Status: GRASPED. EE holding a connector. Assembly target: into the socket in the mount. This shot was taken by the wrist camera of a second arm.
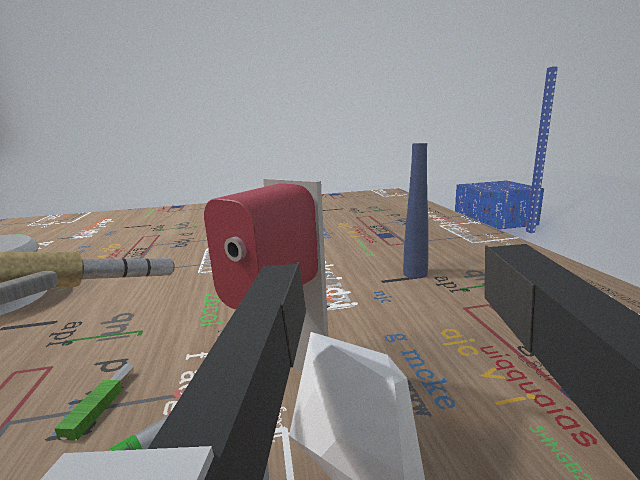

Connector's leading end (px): [171, 266]
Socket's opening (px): [233, 249]
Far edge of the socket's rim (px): [228, 251]
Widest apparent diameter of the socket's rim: 16 px
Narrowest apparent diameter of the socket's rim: 10 px
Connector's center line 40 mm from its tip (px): [36, 270]
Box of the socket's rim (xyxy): [227, 242, 238, 257]
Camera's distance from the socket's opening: 16.9 cm
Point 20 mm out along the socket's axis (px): [195, 264]
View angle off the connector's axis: 64 degrees
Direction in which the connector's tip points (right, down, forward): [0.66, 0.01, 0.75]
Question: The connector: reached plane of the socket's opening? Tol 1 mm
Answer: No
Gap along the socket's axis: 30.6 mm
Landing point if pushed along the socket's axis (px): [233, 243]
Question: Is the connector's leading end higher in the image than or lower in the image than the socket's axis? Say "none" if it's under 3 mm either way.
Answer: none
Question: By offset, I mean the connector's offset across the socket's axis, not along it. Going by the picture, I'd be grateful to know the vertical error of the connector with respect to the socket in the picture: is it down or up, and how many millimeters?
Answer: Up, 2.4 mm
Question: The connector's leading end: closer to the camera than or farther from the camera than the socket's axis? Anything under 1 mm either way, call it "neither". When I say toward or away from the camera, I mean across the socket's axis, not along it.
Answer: Closer
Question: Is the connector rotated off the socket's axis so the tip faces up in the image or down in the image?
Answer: Down
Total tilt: 18 degrees
